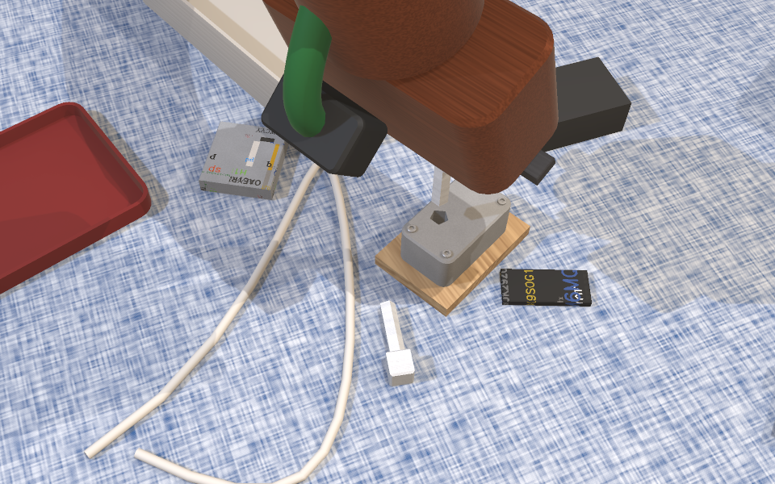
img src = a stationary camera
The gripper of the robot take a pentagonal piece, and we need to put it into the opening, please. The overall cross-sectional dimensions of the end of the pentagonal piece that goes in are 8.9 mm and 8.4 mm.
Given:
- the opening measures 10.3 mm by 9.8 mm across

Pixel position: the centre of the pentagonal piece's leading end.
[439, 199]
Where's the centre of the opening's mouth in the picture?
[439, 217]
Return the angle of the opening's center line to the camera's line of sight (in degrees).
37.5 deg
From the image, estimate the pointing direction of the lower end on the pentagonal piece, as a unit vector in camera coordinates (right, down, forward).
[-0.02, 0.58, 0.81]
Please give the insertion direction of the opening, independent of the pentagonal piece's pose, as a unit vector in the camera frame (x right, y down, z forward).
[-0.02, 0.58, 0.81]
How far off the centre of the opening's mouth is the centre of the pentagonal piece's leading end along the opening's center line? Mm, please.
19.3 mm
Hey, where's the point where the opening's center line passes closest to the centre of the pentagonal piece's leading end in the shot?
[441, 195]
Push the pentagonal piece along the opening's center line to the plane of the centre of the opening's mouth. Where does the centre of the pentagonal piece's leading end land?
[437, 221]
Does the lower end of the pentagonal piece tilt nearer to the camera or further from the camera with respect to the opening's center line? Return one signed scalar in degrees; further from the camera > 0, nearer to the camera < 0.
0.0
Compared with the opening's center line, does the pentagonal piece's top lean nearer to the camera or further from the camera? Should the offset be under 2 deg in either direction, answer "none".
none
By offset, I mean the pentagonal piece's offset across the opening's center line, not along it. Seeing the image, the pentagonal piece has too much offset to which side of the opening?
The left
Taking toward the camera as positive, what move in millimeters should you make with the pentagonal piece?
-3.1 mm
